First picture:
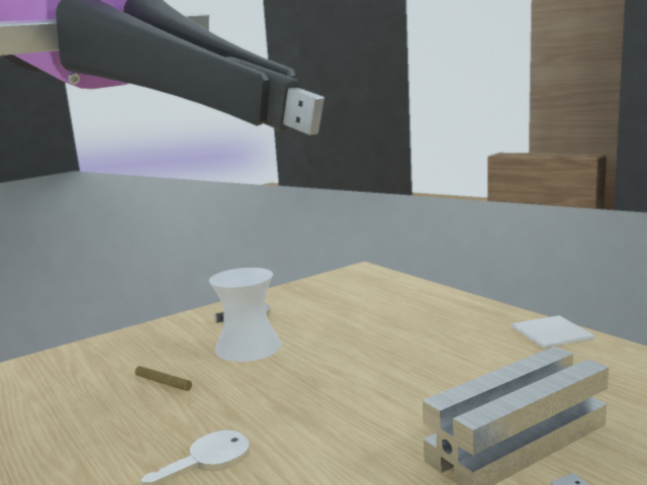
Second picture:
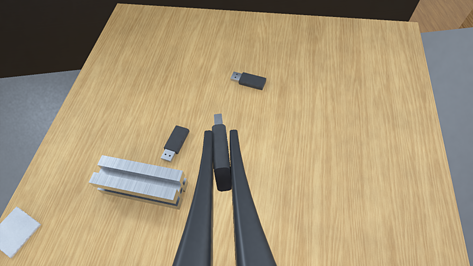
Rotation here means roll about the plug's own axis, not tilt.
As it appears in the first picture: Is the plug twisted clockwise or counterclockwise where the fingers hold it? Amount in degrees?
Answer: Clockwise, 5 deg
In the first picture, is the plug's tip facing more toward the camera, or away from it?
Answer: Toward
